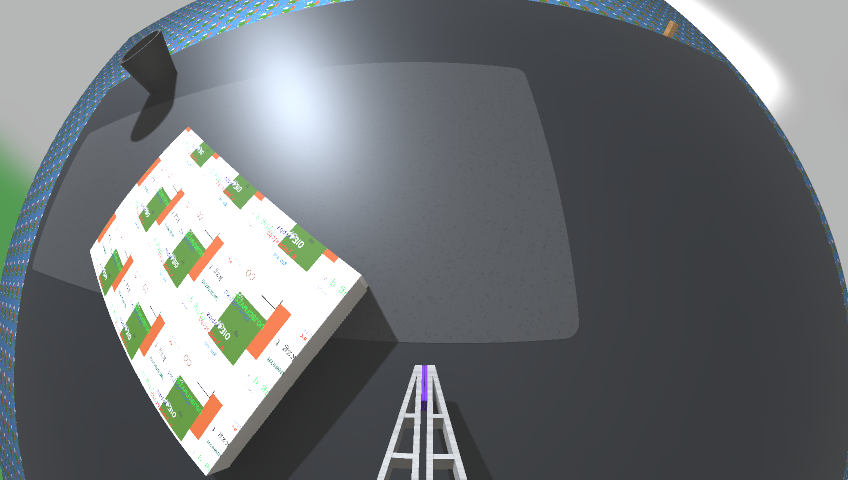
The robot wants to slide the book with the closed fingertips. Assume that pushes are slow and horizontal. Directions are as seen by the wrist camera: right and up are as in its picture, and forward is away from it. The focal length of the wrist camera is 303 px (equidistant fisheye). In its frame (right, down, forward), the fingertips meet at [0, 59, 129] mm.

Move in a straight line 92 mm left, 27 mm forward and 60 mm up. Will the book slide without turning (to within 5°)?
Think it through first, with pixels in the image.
The push goes from [424, 370] to [262, 239].
In the image, it goes mostly left.
The center of mass is at [182, 267].
The push's line passes above the center of mass.
Pushing left, above the center of mass, turns it counterclockwise.
Answer: No
